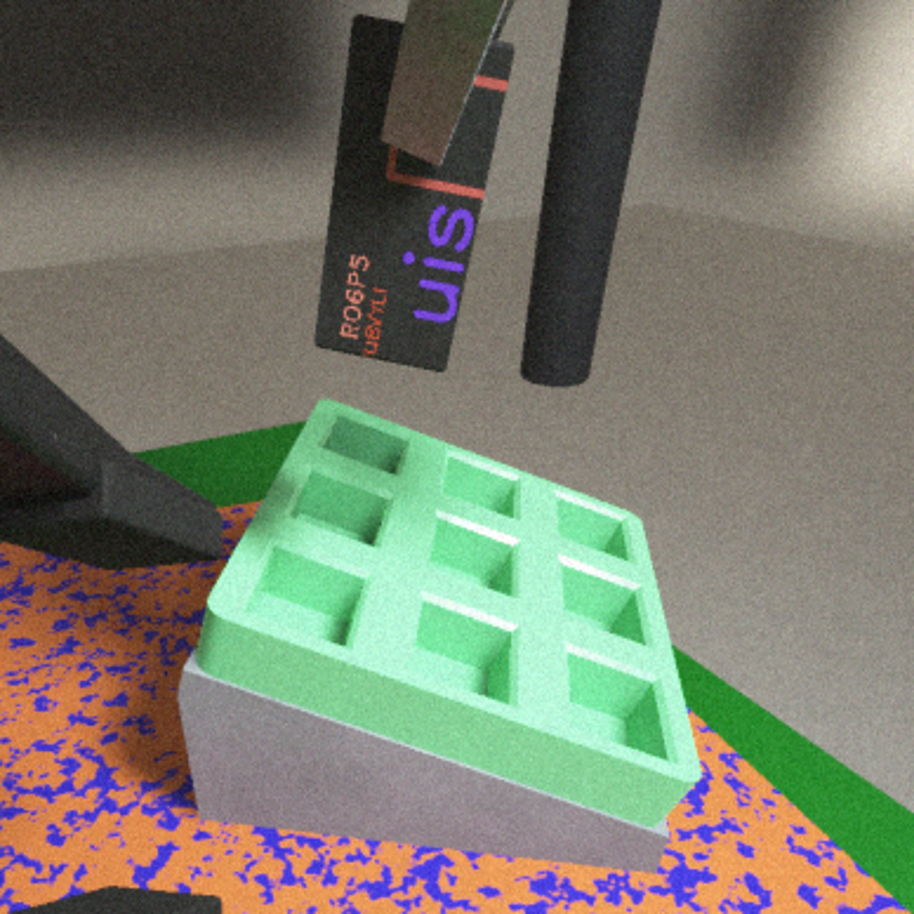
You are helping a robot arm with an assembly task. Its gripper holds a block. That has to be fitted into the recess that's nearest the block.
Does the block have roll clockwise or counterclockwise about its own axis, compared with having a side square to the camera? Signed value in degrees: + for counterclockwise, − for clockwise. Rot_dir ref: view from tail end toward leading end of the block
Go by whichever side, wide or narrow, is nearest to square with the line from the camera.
-4.0
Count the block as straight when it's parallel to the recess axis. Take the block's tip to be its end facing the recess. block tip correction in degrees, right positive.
-8.8
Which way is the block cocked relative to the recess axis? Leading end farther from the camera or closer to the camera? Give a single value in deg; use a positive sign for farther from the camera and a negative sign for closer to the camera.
-4.2
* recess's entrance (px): (309, 589)
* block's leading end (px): (388, 342)
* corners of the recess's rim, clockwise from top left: (276, 541), (367, 573), (346, 643), (243, 607)
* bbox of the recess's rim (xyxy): [243, 541, 367, 643]
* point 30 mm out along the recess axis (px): (336, 504)
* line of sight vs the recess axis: 57.0°
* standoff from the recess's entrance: 76.2 mm
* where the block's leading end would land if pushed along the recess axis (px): (309, 589)
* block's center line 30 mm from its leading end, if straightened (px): (431, 207)
